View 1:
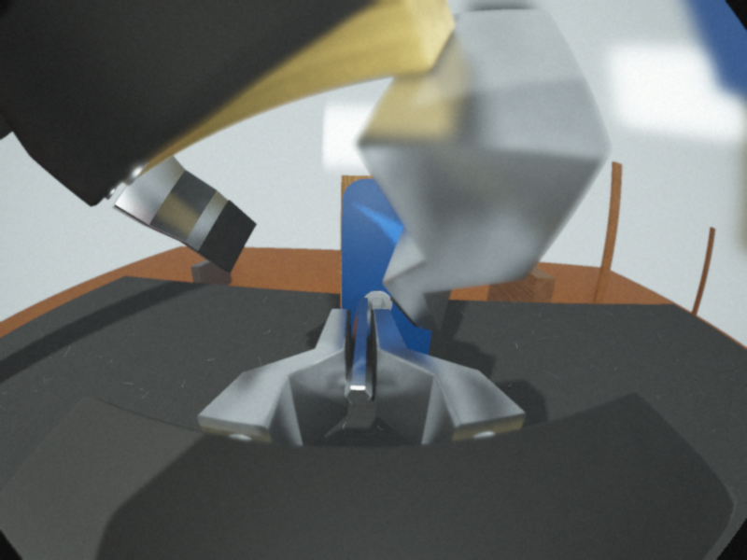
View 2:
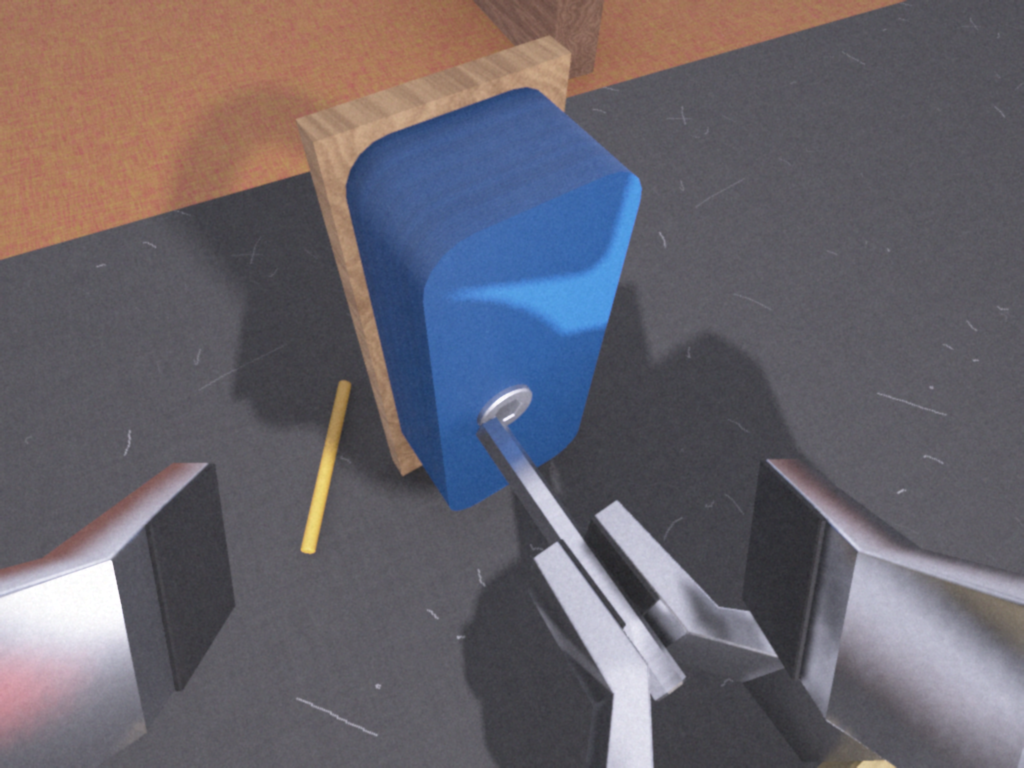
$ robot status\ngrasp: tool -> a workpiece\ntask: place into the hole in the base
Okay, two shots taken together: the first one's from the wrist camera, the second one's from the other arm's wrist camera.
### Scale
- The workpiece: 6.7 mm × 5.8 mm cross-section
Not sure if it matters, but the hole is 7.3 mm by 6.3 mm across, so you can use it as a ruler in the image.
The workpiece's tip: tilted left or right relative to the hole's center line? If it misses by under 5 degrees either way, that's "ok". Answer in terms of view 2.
ok

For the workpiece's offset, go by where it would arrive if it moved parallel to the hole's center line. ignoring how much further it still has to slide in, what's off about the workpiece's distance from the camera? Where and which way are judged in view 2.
it's too close
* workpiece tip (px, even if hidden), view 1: x=364, y=303
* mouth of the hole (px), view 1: x=377, y=305
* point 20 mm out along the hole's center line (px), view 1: x=379, y=326
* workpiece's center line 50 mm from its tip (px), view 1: x=359, y=374
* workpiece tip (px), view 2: x=488, y=425
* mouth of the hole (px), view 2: x=507, y=411
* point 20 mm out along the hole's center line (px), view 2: x=562, y=484
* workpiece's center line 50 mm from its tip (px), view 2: x=638, y=641
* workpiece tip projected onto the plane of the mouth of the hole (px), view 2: x=485, y=421
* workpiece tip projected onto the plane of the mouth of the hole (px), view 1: x=364, y=302
